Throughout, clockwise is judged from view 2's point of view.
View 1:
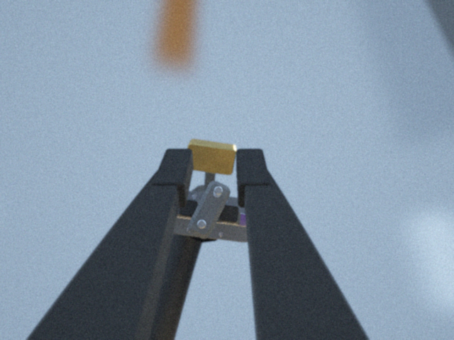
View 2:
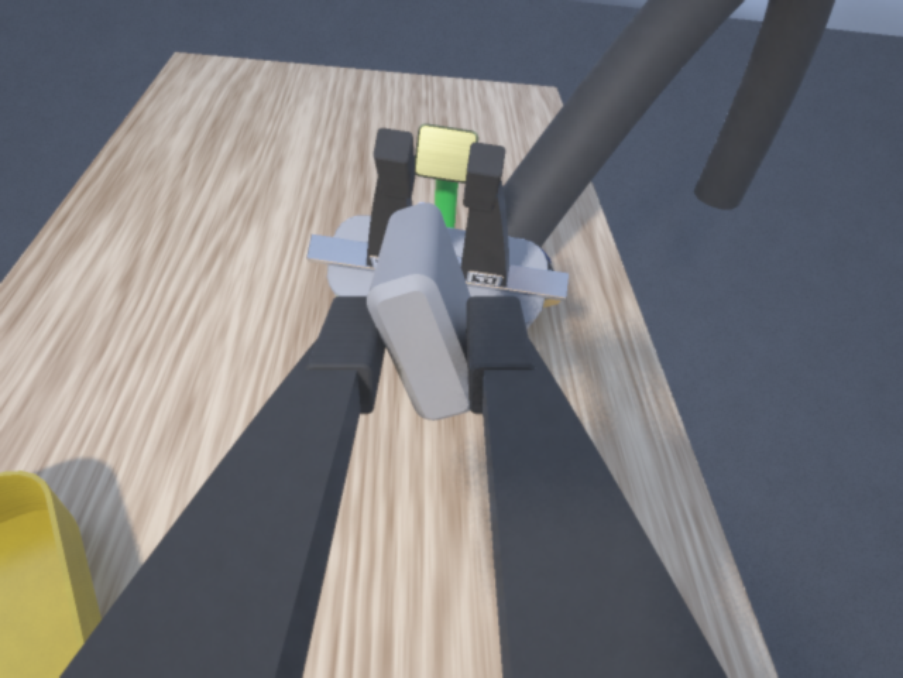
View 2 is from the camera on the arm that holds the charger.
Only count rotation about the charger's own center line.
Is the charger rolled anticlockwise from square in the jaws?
yes

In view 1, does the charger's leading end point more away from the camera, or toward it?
toward

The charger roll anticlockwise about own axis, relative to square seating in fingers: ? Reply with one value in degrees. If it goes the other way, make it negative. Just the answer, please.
19
